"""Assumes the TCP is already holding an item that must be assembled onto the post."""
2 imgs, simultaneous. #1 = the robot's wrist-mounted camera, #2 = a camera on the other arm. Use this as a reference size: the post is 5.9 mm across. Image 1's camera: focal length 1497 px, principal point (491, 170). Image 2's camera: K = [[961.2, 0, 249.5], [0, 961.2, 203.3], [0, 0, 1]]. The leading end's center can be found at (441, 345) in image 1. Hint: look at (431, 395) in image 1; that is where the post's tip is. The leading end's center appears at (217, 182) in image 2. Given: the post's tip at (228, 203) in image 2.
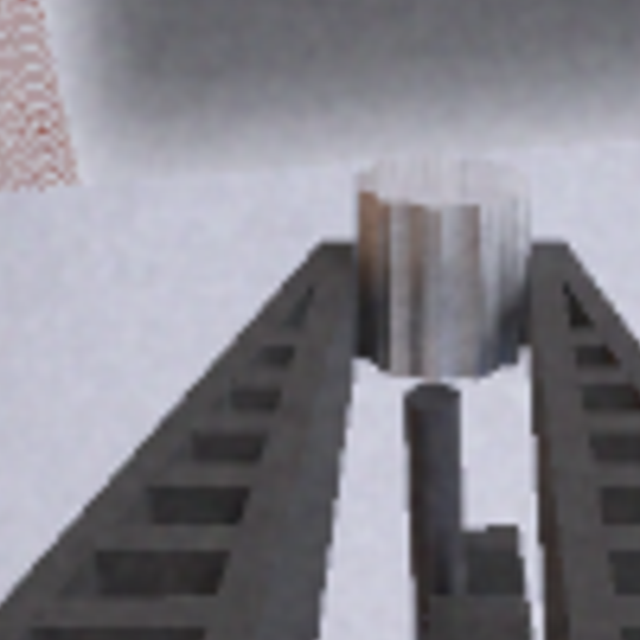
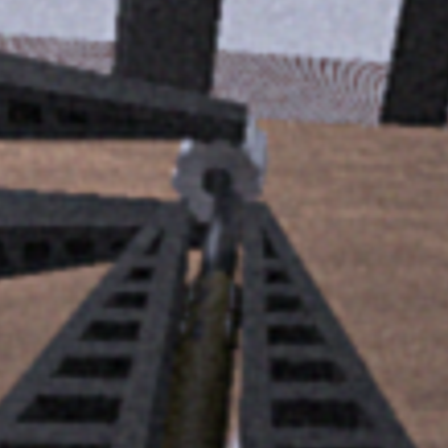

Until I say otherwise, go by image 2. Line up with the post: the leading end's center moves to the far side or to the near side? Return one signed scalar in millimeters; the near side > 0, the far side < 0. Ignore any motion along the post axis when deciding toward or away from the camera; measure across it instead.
-1

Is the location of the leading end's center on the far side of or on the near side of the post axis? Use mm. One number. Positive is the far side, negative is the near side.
-1

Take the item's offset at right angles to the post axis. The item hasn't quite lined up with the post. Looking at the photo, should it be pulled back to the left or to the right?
It should be pulled back to the right.

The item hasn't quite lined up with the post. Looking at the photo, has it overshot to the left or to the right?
It has overshot to the left.

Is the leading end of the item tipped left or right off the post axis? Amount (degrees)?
left, 2°
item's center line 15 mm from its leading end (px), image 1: (442, 202)
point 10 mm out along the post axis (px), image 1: (427, 306)
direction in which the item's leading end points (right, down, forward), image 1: [-0.02, 0.96, 0.29]
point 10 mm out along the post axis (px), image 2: (232, 183)
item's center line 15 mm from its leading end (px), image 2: (225, 152)
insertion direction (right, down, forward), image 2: [-0.04, 0.38, -0.92]
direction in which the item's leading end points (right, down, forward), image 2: [-0.08, 0.42, -0.90]
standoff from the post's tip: 7 mm
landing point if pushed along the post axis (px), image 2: (214, 196)
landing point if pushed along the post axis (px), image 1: (443, 407)
